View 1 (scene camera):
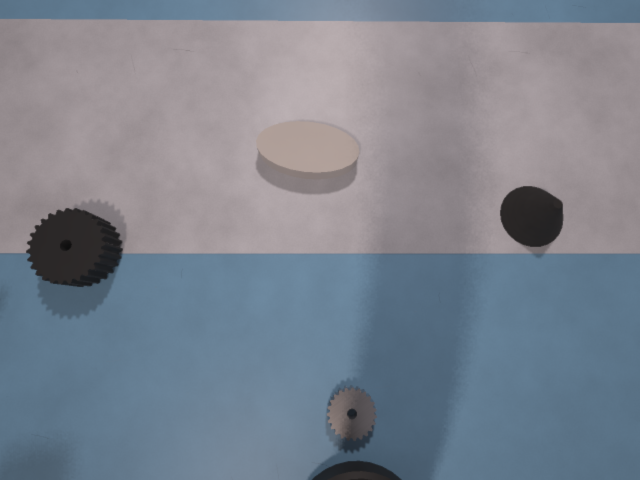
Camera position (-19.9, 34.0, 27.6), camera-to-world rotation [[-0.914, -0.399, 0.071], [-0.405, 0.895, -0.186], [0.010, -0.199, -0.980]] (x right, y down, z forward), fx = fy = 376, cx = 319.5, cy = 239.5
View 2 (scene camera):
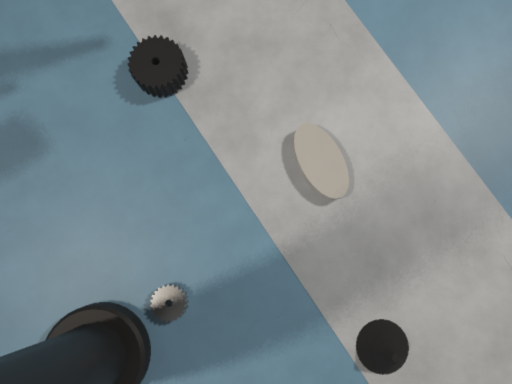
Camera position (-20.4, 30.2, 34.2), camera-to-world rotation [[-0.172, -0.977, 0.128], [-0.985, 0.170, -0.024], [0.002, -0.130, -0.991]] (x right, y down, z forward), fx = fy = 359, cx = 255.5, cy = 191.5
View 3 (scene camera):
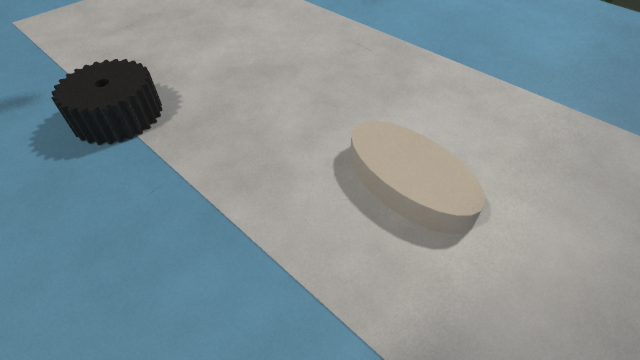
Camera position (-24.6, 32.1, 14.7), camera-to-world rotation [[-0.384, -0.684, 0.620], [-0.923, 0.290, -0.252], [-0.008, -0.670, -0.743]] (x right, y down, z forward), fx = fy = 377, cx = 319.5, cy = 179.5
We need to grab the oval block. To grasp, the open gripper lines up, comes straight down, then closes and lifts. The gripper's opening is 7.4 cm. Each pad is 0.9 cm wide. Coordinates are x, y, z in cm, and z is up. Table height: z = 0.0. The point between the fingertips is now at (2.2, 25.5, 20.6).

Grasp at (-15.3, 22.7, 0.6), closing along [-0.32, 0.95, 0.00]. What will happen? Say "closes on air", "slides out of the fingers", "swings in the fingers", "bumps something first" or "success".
success
